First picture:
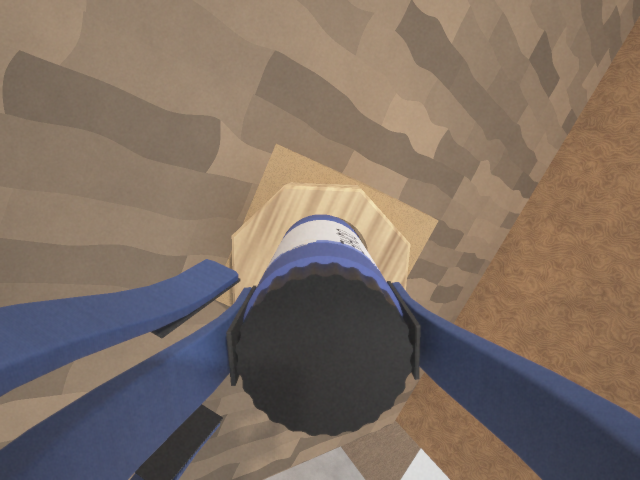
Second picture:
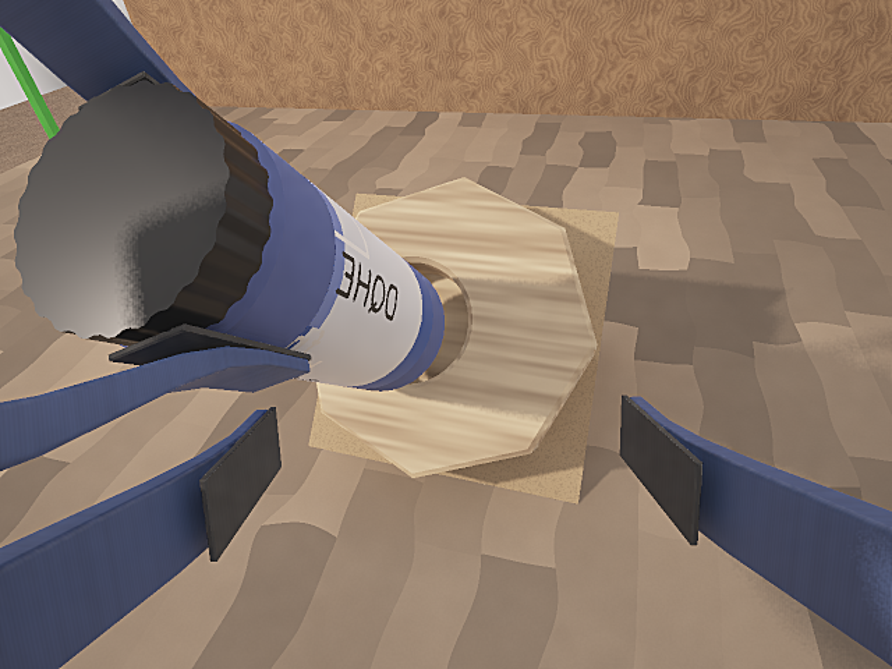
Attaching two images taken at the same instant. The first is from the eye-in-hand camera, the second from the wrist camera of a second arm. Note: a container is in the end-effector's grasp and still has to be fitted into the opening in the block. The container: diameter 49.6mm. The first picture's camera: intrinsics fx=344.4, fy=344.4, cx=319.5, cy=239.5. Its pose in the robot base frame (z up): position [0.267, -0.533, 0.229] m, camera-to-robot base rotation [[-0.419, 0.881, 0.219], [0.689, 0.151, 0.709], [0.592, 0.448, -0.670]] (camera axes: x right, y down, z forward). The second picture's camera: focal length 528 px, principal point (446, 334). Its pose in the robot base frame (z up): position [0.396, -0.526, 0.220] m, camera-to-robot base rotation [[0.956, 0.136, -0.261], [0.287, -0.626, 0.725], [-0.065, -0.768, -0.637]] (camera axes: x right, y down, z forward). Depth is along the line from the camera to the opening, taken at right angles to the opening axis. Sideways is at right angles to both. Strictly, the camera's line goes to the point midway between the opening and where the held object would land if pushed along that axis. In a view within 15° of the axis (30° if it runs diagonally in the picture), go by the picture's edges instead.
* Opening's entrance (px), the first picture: (325, 257)
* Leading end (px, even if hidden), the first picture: (320, 254)
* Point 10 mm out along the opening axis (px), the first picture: (325, 262)
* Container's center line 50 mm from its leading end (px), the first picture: (321, 279)
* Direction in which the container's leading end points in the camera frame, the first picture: [-0.01, -0.19, 0.98]
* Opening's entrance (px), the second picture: (406, 321)
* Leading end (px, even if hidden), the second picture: (384, 327)
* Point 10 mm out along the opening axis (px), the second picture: (398, 317)
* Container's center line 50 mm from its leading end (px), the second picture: (318, 297)
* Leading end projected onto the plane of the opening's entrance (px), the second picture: (395, 331)
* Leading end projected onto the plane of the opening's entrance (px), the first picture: (321, 249)
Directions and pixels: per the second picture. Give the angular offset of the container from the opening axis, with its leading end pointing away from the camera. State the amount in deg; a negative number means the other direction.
-3
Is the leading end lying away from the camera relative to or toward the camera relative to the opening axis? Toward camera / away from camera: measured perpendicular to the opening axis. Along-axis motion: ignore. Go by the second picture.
Away
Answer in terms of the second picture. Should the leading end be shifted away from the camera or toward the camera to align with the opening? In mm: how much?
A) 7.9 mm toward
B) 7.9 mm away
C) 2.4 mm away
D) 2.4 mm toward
D
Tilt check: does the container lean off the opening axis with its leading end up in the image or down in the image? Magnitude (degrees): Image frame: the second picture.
Down, 1°
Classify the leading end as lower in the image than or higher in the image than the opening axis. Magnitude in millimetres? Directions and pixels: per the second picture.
Lower, 5.7 mm
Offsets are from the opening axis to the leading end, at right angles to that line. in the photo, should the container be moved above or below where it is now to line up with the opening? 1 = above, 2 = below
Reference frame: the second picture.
1
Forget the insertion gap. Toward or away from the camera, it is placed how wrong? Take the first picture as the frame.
Too much toward the camera
